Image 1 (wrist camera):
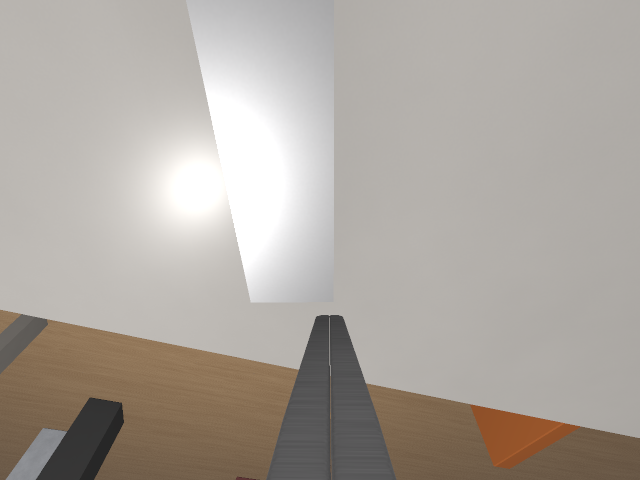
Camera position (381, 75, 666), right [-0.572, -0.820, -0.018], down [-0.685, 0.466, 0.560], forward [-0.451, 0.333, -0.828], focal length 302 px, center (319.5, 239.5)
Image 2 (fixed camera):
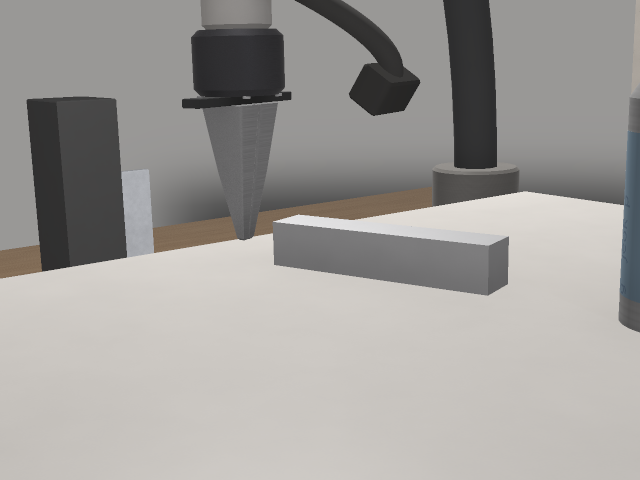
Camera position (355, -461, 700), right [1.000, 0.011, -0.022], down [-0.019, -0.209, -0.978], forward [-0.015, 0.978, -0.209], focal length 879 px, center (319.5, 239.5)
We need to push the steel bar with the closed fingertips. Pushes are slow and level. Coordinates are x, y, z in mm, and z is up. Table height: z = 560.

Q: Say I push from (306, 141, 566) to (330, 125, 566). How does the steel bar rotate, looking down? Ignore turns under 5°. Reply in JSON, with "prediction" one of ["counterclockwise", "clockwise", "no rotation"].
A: {"prediction": "no rotation"}

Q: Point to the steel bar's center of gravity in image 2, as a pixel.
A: (384, 251)
